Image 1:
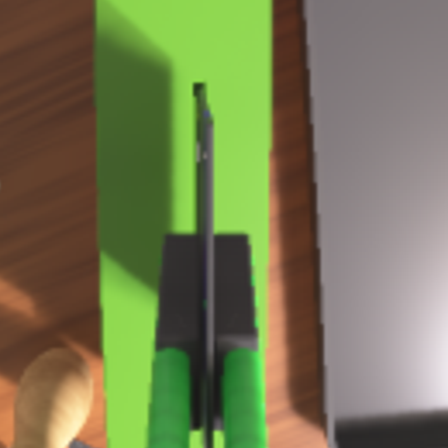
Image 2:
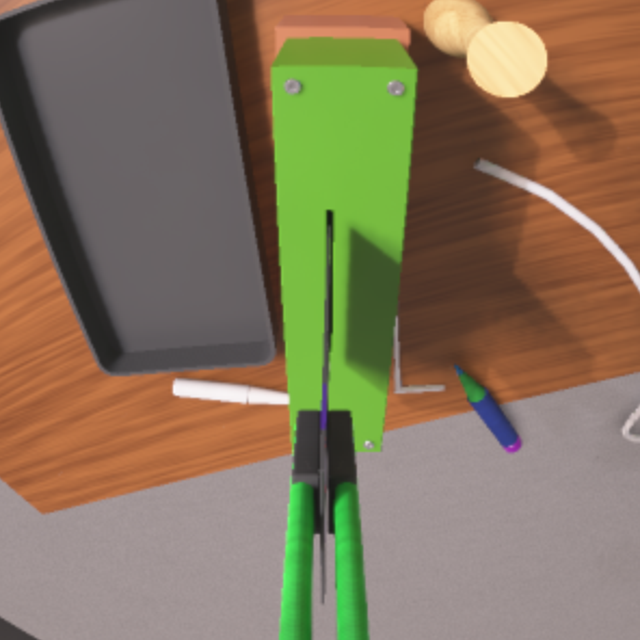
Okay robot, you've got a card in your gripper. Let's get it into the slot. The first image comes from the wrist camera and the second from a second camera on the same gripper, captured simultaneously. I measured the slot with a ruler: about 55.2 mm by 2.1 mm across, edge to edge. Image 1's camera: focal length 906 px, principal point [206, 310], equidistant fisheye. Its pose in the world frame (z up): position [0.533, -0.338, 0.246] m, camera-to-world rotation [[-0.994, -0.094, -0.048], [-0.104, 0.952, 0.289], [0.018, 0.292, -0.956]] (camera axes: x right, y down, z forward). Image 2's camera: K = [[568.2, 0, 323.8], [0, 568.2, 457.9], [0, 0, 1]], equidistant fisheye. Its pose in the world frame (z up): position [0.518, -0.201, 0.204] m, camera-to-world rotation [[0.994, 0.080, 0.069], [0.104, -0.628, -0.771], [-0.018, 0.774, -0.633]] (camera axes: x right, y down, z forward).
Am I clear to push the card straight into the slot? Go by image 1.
Yes. It's lined up and straight, so push it straight in.
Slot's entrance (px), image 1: [199, 208]
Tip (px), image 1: [200, 217]
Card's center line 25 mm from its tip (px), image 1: [202, 242]
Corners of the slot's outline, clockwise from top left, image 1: [193, 83], [203, 83], [204, 327], [194, 327]
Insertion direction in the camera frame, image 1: [-0.02, -0.29, 0.96]
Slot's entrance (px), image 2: [329, 288]
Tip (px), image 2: [328, 302]
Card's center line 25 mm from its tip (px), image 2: [327, 355]
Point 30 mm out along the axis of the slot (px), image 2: [328, 347]
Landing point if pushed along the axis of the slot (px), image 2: [328, 287]
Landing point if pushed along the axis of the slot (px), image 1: [200, 209]
